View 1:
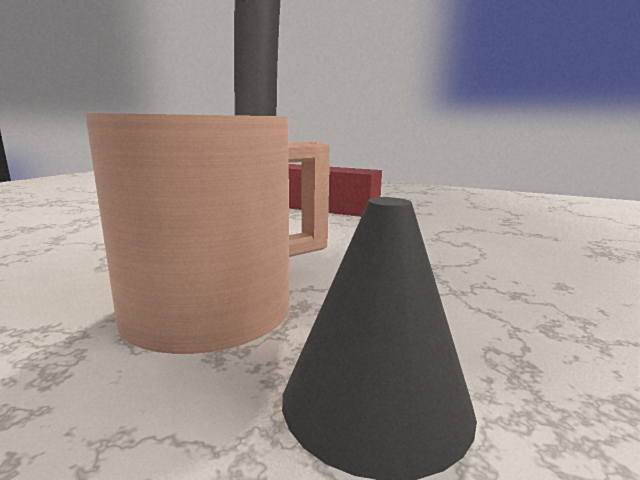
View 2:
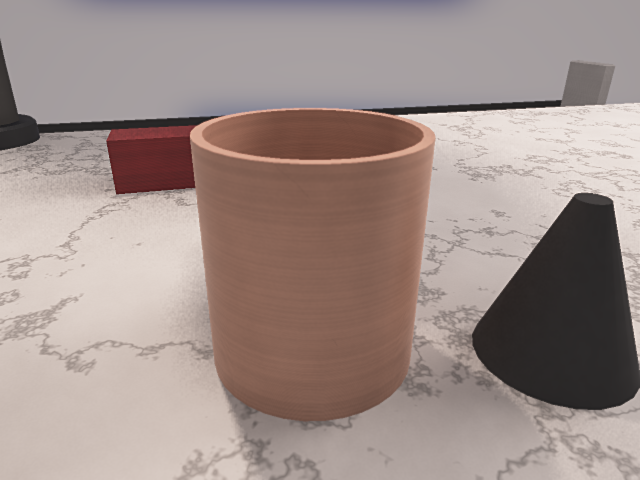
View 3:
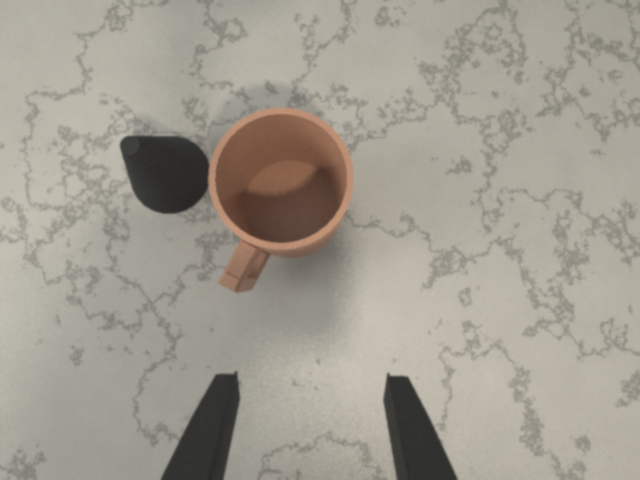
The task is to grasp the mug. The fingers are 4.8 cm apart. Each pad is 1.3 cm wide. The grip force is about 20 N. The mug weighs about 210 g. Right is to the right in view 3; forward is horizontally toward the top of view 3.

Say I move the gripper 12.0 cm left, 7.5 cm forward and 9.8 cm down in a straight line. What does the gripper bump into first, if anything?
Nothing
